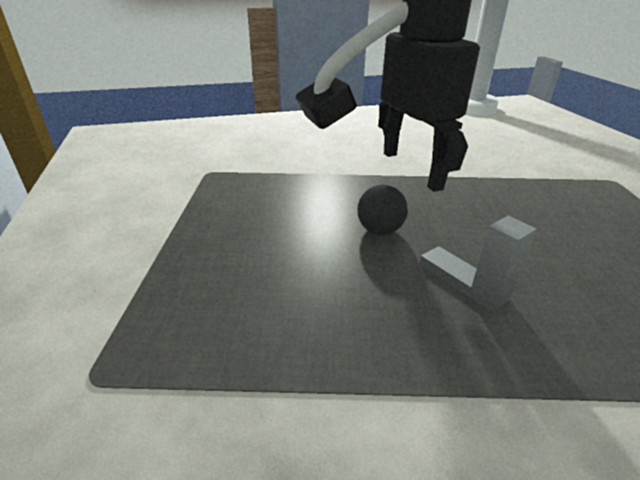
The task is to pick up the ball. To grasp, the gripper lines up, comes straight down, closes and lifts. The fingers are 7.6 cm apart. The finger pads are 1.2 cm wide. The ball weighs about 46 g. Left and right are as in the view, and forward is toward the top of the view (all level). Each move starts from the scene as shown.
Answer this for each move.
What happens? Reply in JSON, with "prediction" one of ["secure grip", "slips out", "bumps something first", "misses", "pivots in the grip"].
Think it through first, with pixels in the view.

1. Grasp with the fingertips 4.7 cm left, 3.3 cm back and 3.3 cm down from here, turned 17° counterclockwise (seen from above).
Open fingertips: (341, 198) and (393, 229)
Their height above the table: 2.9 cm
Way in: clear.
The fingers overlap it by 1.7 cm from their tips.
They meet a corner or a slope.
That's too steep for friction to hold.
Answer: {"prediction": "slips out"}

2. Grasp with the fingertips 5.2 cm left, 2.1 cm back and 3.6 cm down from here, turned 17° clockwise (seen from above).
Open fingertips: (354, 192) and (367, 229)
Their height above the table: 2.7 cm
Way in: clear.
The fingers overlap it by 1.9 cm from their tips.
They meet a corner or a slope.
That's too steep for friction to hold.
Answer: {"prediction": "slips out"}

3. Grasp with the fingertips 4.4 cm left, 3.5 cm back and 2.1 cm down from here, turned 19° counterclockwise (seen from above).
Open fingertips: (344, 190) and (400, 219)
Their height above the table: 4.1 cm
Way in: clear.
The fingers overlap it by 0.7 cm from their tips.
They meet a corner or a slope.
That's too steep for friction to hold.
Answer: {"prediction": "slips out"}

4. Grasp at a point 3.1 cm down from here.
Open fingertips: (389, 181) and (426, 213)
Their height above the table: 3.1 cm
Way in: clear.
Between the pads: nothing. They close 0.3 cm to the side of it.
Answer: {"prediction": "misses"}
